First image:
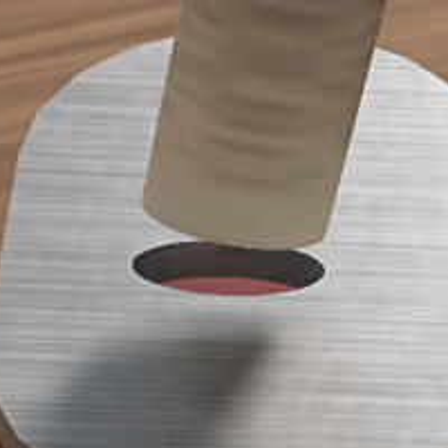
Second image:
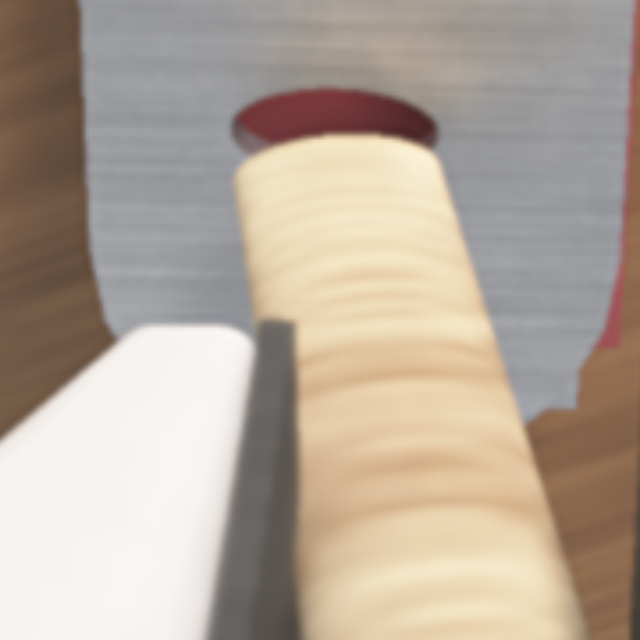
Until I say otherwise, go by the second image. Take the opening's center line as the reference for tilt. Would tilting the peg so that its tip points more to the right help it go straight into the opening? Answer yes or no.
yes
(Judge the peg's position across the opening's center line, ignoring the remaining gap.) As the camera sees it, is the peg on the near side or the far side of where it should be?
the far side
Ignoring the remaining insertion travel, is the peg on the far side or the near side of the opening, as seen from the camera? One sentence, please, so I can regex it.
It is on the far side.
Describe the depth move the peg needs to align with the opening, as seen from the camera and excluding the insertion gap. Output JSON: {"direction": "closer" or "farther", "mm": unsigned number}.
{"direction": "closer", "mm": 1}
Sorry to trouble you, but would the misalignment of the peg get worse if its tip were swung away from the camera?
No
